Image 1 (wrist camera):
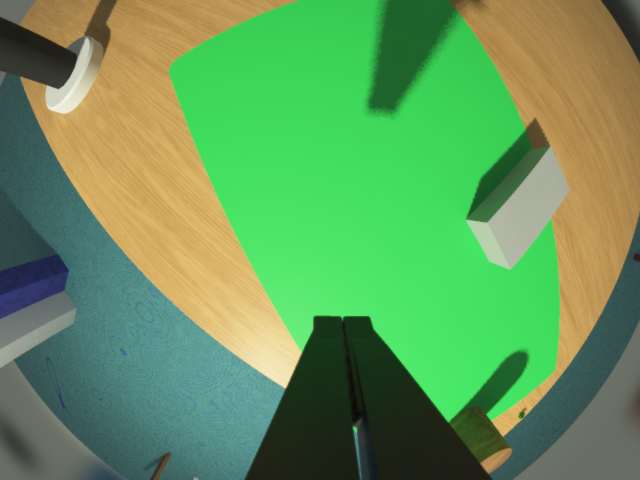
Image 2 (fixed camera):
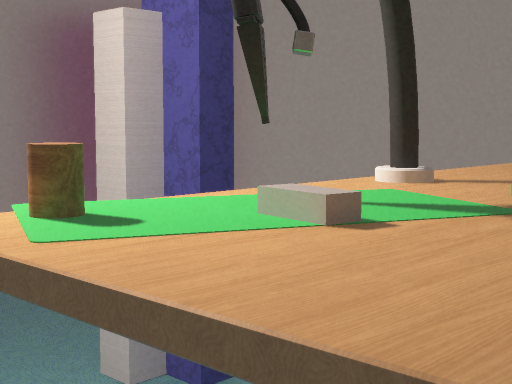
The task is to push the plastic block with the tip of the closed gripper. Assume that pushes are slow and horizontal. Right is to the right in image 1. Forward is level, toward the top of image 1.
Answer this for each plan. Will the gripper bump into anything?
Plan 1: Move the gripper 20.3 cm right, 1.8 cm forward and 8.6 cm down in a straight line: Yes.
